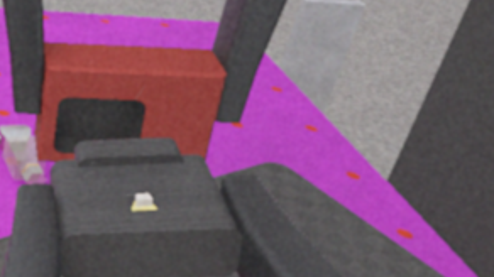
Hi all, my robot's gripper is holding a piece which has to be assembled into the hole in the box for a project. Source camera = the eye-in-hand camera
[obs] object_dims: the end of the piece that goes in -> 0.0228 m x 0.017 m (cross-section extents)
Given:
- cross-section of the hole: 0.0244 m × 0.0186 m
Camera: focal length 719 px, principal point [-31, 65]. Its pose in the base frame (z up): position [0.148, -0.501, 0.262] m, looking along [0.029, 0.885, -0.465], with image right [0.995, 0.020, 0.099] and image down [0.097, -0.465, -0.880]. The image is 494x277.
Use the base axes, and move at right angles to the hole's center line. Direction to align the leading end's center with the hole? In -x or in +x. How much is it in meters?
+x, 0.0009 m
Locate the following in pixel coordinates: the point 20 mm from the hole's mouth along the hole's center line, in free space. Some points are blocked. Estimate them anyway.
[109, 169]
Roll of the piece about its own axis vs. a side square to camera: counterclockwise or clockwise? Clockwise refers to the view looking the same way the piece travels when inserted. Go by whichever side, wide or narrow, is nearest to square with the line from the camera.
clockwise
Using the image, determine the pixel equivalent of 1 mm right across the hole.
3.6
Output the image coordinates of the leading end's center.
[120, 157]
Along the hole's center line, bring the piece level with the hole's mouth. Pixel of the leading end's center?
[102, 95]
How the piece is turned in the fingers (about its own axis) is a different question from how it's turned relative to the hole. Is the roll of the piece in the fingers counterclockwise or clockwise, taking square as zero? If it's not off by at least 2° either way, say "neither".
neither
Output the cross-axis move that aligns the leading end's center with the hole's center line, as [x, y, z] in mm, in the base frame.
[0.9, -0.1, -10.3]
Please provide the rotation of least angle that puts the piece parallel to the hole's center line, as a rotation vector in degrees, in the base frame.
[0, 0, 0]
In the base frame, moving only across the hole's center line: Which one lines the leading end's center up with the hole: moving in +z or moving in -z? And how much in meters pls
-z, 0.0103 m
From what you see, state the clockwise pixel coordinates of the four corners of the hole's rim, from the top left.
[58, 96], [147, 100], [137, 156], [52, 152]
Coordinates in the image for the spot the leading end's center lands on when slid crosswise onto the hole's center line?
[116, 192]
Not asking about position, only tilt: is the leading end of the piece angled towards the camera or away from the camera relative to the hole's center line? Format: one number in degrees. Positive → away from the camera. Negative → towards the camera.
0
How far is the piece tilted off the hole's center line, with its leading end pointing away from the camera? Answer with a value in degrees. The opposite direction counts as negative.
0
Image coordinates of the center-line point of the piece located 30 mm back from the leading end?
[146, 243]
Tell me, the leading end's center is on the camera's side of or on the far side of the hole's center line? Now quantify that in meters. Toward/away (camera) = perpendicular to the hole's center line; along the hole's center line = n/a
camera's side, 0.0098 m
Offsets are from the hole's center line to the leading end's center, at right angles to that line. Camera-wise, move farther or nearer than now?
Farther
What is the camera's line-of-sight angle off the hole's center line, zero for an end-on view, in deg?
33°
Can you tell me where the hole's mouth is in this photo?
[98, 127]
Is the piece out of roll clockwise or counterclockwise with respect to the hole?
counterclockwise
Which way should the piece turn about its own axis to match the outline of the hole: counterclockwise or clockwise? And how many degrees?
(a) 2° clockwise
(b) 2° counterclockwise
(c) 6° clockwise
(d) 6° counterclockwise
c
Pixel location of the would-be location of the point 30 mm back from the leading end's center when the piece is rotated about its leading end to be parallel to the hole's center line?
[146, 243]
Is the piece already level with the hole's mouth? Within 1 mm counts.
no
